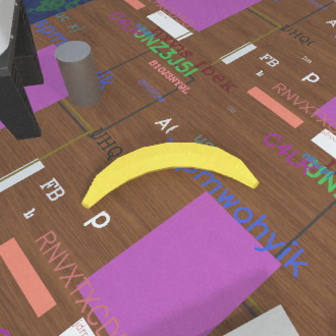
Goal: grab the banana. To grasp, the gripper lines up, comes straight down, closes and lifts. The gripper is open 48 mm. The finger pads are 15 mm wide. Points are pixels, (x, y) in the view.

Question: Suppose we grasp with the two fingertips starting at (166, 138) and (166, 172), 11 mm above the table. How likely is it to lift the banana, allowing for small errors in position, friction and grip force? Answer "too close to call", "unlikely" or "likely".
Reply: too close to call
